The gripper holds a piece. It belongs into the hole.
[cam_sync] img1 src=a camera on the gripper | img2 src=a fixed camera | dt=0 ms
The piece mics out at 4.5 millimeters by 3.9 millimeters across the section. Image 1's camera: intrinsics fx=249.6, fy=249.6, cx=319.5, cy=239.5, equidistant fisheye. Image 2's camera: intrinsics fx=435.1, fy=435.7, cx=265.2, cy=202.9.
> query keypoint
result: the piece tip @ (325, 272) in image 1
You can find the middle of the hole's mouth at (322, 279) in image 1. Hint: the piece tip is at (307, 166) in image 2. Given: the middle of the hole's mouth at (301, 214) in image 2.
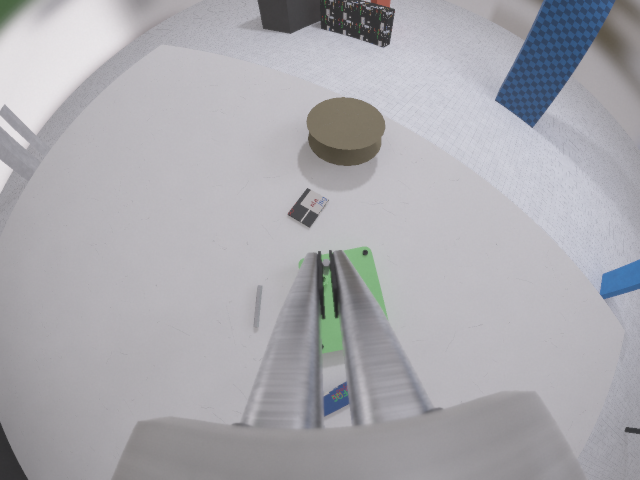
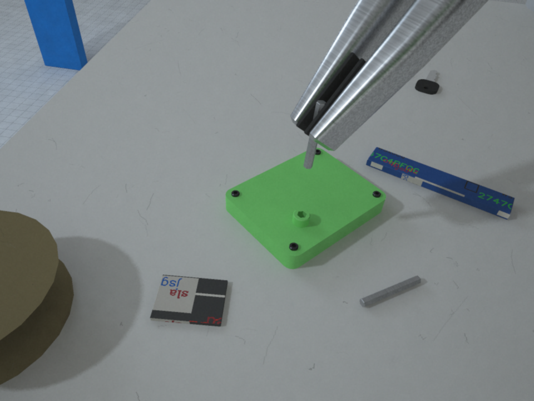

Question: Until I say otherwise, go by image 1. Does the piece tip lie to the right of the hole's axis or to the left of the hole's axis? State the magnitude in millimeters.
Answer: Right, 2.8 mm
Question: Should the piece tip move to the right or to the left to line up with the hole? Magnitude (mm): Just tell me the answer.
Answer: Left, 2.8 mm
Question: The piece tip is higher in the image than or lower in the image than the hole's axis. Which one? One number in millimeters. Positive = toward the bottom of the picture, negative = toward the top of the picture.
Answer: 1.3
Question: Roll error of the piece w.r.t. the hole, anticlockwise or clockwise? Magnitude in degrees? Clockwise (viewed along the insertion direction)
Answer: Unclear from this view: probably between 33° clockwise and 0°. A closer look or another angle would help.
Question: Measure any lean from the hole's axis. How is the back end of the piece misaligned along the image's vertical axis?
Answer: Tilted down
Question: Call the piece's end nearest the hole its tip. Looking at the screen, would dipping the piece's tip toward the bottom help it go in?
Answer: Yes
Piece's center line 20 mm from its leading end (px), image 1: (326, 267)
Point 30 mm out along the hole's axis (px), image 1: (321, 270)
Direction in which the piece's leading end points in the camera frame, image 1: [0.02, 0.27, 0.96]
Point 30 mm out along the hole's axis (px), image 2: (308, 170)
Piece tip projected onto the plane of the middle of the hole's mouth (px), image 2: (301, 210)
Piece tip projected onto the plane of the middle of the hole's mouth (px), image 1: (326, 281)
